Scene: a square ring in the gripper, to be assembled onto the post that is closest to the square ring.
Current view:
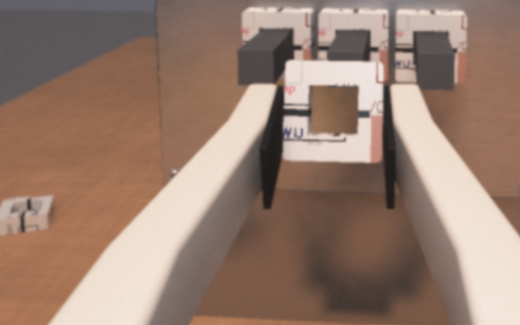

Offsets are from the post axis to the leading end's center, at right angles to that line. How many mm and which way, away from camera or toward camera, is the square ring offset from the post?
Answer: 4.3 mm away from the camera.
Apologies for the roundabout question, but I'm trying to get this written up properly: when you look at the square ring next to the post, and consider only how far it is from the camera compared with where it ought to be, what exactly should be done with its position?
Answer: Move it closer to the camera
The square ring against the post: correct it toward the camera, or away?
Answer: toward the camera
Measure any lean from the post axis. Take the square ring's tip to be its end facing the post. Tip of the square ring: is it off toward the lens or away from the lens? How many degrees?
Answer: Away from the lens, 15.2°
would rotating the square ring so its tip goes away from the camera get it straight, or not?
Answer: no
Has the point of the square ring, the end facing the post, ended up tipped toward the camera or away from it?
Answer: Away from it
